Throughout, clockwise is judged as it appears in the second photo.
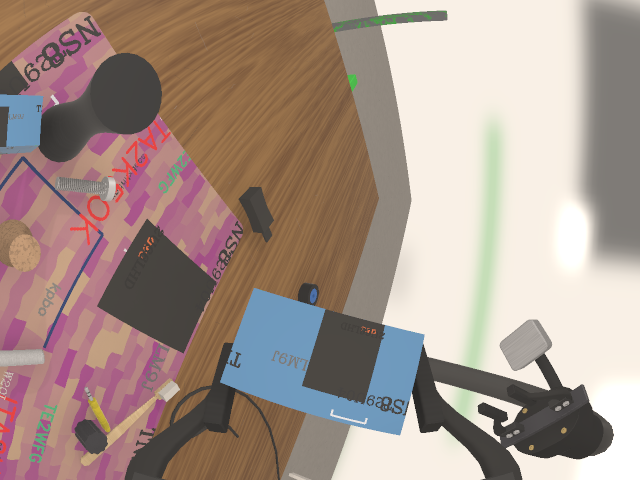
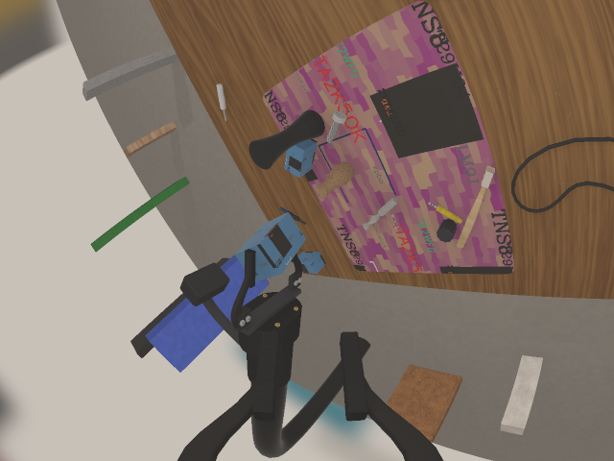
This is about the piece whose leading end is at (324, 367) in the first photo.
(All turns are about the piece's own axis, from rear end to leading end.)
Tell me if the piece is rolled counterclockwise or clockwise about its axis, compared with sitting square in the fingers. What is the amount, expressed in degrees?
counterclockwise, 16 degrees
